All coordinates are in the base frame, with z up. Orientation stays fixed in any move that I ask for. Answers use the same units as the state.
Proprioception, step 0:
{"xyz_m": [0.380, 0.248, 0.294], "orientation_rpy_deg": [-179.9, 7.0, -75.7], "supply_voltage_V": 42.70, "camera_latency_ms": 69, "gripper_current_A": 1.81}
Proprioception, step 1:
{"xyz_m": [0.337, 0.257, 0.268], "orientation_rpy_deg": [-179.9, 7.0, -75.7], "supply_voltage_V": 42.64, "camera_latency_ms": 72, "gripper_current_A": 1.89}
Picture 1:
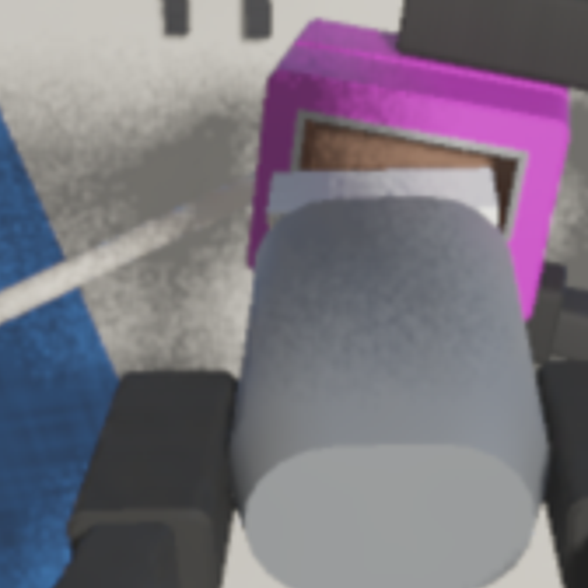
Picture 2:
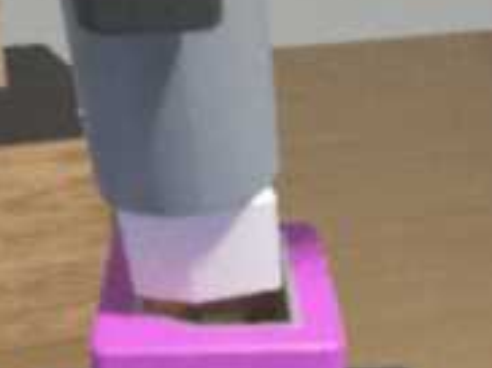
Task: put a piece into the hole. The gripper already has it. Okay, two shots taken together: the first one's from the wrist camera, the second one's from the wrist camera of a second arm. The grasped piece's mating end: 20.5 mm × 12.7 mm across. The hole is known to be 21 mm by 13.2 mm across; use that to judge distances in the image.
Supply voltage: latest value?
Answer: 42.64 V
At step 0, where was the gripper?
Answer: [0.380, 0.248, 0.294]
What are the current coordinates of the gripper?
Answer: [0.337, 0.257, 0.268]
